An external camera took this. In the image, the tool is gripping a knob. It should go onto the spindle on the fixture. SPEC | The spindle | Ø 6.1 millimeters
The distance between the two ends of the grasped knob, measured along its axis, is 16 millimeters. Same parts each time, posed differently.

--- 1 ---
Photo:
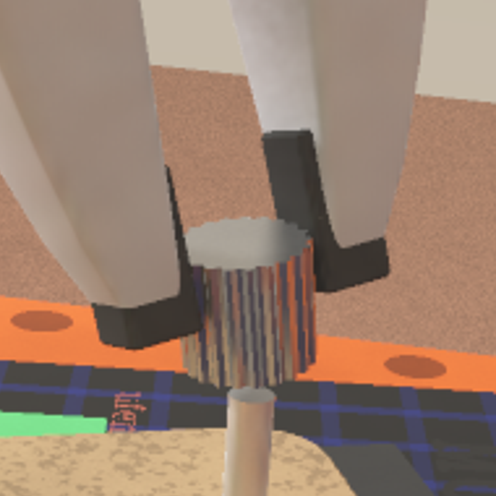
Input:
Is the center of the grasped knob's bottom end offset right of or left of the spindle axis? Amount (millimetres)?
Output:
left, 0.6 mm

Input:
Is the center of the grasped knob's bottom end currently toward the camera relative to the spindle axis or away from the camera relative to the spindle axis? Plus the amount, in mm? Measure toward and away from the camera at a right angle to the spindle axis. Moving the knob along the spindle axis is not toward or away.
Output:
away, 1.2 mm

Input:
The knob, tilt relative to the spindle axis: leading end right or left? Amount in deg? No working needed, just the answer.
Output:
right, 7 deg

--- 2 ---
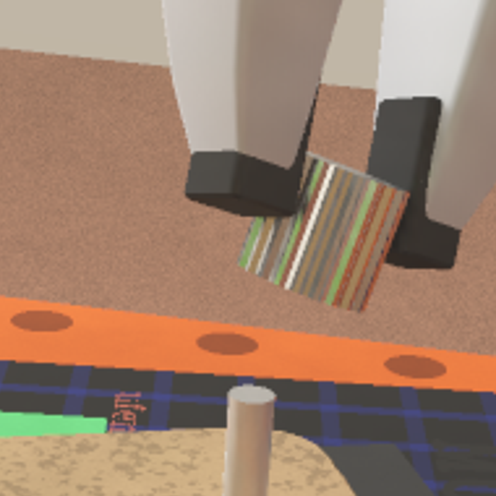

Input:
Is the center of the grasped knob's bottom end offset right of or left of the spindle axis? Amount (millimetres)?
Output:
right, 5.3 mm

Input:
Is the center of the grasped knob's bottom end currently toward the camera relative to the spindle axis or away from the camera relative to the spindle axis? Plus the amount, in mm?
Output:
away, 3.6 mm

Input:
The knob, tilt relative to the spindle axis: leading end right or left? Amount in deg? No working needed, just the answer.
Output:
left, 16 deg

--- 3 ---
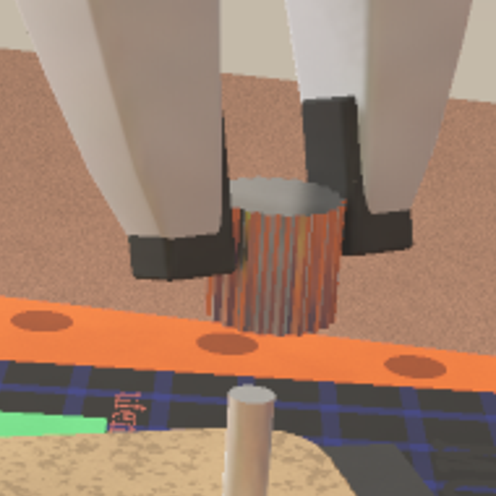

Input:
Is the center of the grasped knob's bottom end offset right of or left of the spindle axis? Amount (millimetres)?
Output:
right, 1.7 mm

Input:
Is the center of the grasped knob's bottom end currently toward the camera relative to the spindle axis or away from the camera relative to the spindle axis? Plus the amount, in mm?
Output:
away, 9.9 mm

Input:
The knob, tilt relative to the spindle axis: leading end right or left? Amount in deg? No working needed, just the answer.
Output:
0 deg

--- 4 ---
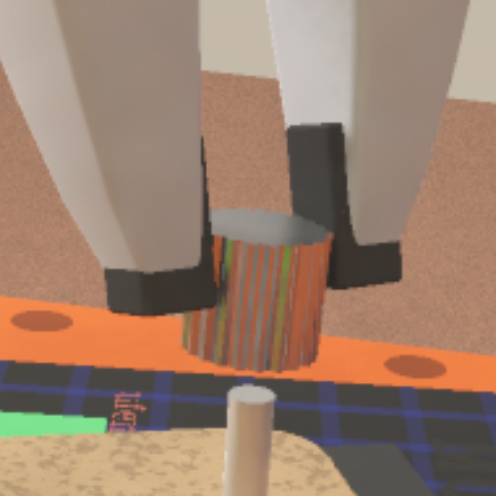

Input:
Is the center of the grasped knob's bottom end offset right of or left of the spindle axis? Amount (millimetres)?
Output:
left, 0.7 mm

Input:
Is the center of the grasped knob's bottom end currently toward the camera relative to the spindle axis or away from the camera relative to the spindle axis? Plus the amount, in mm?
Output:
toward, 2.2 mm

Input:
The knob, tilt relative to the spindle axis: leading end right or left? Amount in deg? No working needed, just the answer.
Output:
left, 2 deg

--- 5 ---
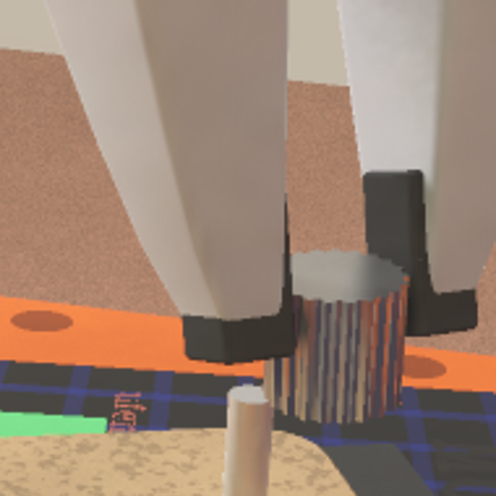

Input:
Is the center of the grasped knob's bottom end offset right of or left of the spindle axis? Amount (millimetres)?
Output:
right, 10.3 mm

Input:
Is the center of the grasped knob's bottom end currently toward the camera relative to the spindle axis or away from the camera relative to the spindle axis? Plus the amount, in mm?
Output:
toward, 5.3 mm

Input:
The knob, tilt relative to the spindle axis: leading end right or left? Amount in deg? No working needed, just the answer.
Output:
right, 3 deg

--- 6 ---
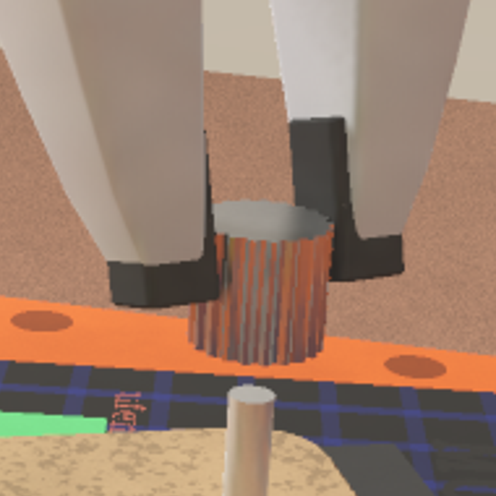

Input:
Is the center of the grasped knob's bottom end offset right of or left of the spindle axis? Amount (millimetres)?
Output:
0.0 mm

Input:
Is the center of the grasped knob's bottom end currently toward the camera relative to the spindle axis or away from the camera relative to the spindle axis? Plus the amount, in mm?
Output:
0.0 mm

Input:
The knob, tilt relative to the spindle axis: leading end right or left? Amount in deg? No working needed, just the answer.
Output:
0 deg

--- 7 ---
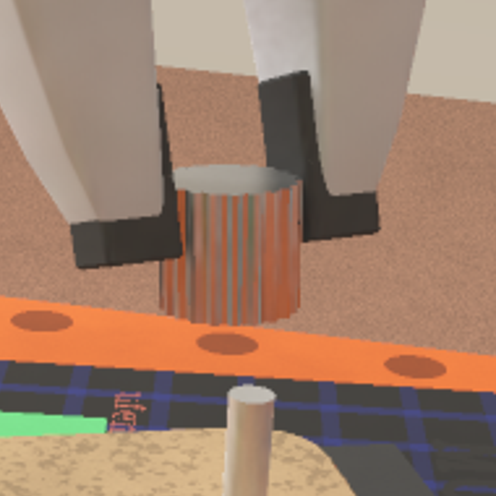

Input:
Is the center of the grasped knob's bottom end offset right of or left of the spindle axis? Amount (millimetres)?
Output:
left, 3.6 mm

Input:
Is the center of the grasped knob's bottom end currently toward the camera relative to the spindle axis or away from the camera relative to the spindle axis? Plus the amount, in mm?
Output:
toward, 2.5 mm

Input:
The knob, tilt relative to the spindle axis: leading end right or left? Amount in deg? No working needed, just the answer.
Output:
right, 3 deg

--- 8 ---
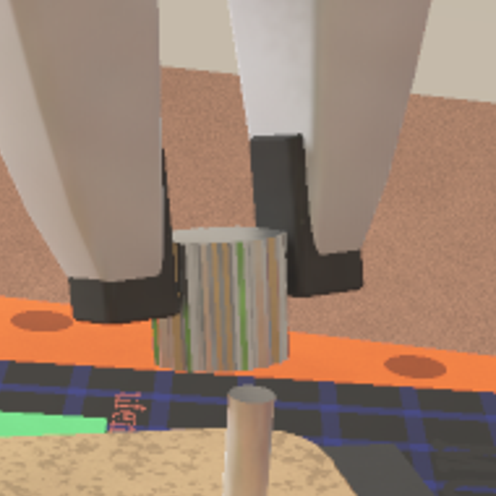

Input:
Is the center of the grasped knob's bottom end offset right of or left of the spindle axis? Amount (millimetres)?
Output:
left, 4.2 mm

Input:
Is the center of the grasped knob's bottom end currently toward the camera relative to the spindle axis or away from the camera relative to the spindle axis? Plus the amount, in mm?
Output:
away, 0.3 mm

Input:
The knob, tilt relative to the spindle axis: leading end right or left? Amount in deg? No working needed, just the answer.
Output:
right, 6 deg
